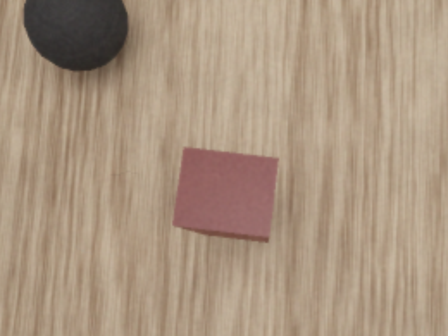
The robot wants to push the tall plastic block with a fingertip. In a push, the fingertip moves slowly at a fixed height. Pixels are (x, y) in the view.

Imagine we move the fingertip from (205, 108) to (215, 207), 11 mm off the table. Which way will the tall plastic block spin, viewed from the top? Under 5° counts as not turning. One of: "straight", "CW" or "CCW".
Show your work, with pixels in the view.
In the view, it goes mostly down.
The center of mass is at (234, 204). Projected to the push's height, it's at (238, 211).
The push's line passes left of the center of mass.
Pushing down, left of the center of mass, turns it counterclockwise.
Answer: CCW
